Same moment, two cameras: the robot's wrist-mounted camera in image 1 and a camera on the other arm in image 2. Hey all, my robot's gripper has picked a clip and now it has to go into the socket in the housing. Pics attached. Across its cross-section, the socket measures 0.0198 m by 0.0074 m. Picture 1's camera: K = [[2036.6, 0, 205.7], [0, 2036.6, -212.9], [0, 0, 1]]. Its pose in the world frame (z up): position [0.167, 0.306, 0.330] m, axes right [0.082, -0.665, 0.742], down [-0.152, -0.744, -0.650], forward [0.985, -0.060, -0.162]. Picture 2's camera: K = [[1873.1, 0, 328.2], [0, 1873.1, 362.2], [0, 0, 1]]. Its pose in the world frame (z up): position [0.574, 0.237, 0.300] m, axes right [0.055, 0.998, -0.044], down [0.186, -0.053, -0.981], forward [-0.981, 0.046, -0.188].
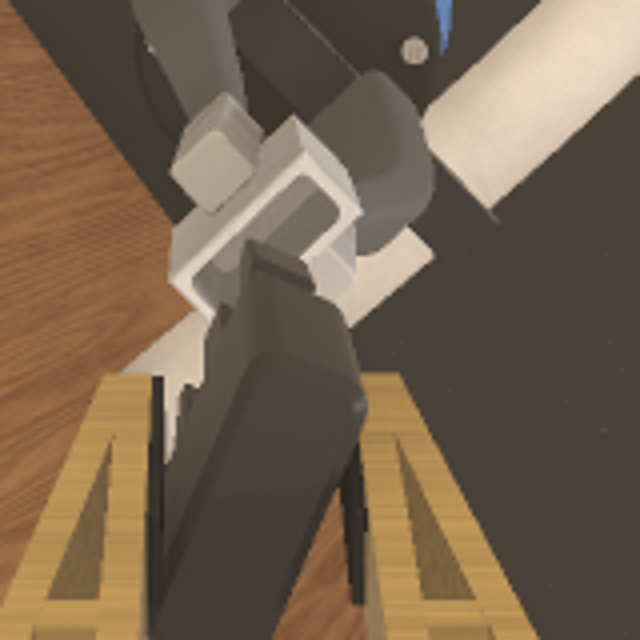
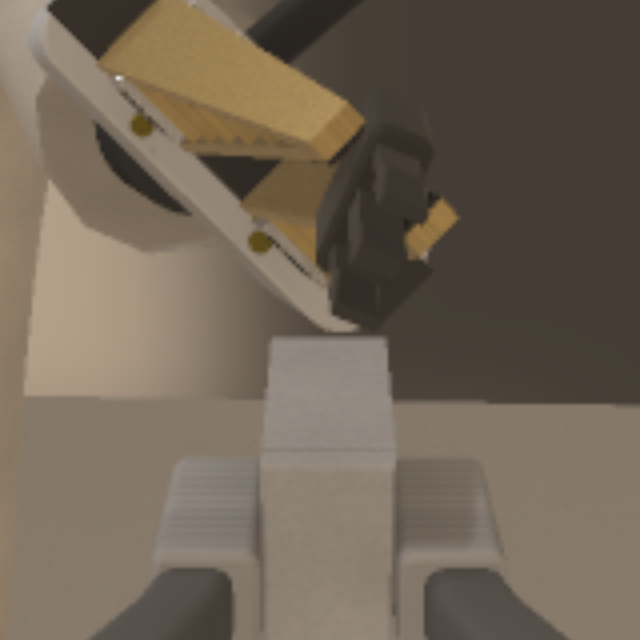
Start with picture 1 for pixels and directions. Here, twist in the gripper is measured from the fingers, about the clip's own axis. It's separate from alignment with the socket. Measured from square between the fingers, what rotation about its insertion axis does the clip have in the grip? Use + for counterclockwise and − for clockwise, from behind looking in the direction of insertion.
-23°
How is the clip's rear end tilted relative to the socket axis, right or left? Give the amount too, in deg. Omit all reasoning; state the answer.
0°
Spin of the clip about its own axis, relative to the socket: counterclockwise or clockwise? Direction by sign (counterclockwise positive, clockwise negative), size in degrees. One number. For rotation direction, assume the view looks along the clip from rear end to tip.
23
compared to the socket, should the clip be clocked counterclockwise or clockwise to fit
clockwise
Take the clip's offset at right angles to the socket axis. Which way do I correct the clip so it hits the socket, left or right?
right
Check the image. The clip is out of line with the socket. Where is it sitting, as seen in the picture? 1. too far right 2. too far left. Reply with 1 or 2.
2
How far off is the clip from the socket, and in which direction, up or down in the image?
4.8 mm up
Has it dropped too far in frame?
No
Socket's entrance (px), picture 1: (265, 247)
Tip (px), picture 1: (242, 331)
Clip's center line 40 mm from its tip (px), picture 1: (252, 474)
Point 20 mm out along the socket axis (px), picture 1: (270, 287)
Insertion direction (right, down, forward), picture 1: [0.00, 0.00, 1.00]
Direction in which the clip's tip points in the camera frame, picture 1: [0.00, 0.00, 1.00]
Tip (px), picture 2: (379, 264)
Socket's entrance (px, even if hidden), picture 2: (328, 451)
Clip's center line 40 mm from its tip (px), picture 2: (372, 180)
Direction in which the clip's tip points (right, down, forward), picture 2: [0.00, 0.35, -0.94]
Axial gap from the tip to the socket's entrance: 56.9 mm
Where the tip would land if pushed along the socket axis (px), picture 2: (394, 445)
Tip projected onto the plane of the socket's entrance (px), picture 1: (234, 207)
